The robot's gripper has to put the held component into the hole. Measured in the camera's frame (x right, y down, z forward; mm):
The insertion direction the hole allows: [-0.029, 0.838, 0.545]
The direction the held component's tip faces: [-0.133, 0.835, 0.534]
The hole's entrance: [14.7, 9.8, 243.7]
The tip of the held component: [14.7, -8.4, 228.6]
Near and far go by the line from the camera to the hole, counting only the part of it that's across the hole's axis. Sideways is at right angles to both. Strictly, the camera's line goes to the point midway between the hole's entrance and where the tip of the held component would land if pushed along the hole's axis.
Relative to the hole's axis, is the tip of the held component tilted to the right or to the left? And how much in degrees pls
left, 6°

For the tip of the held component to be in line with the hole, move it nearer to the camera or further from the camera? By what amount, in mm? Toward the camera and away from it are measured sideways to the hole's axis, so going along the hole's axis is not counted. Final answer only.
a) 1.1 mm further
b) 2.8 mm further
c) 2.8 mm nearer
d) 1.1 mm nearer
b

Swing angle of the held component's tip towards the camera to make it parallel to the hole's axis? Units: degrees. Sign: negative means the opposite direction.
-1

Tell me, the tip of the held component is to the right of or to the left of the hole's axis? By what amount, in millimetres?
left, 0.4 mm
